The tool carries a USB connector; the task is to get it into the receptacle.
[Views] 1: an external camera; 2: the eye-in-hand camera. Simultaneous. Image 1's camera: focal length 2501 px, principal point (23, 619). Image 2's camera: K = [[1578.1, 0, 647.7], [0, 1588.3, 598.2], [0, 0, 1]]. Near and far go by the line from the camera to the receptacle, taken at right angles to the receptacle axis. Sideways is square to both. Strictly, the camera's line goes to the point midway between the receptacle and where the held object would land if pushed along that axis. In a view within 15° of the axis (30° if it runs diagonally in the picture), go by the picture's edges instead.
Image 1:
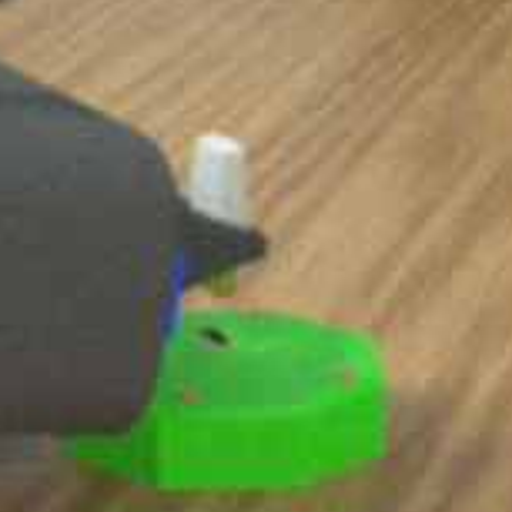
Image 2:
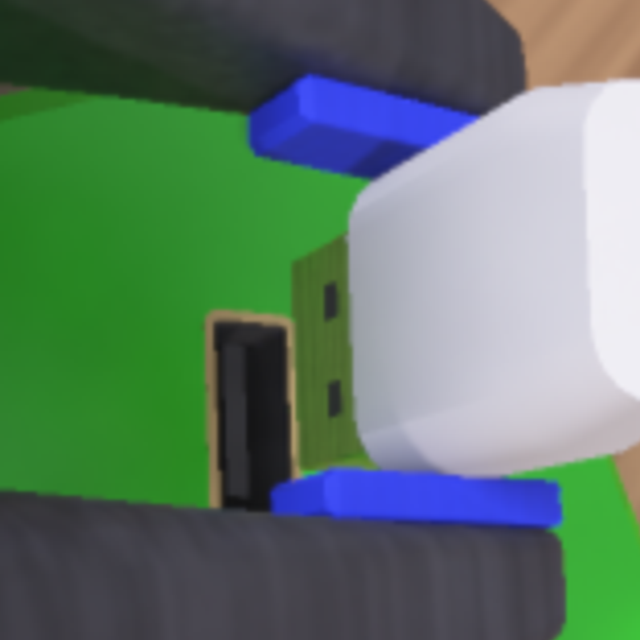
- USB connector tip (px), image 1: (215, 290)
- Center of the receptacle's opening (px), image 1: (213, 336)
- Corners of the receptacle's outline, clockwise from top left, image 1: (192, 329), (212, 326), (234, 342), (214, 345)
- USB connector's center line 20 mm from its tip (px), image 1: (218, 203)
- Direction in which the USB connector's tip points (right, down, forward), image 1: [0.00, 0.89, 0.46]
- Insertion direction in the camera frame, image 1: [0.02, 0.91, 0.42]
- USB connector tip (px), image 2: (329, 368)
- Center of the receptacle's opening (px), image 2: (254, 419)
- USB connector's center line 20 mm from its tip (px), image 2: (498, 303)
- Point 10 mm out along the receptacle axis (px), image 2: (316, 389)
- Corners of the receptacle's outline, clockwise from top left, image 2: (212, 318), (287, 325), (294, 517), (219, 516)
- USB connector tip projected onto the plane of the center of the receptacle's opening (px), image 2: (265, 400)
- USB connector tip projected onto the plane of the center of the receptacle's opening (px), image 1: (214, 334)
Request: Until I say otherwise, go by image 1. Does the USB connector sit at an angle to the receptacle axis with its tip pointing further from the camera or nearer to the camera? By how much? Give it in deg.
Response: Further, 2°
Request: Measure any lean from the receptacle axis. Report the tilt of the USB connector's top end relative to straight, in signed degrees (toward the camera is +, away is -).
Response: +2°
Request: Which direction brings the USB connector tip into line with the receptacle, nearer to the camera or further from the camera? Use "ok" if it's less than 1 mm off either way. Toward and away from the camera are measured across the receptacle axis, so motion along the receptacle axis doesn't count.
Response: Nearer
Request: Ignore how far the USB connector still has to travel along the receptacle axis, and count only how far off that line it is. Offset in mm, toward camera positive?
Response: -1.4 mm
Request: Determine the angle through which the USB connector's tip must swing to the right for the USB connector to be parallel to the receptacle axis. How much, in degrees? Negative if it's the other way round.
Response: 1
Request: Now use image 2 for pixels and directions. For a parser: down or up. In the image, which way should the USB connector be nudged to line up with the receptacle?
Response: down
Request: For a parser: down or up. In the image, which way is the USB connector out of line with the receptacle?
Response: up
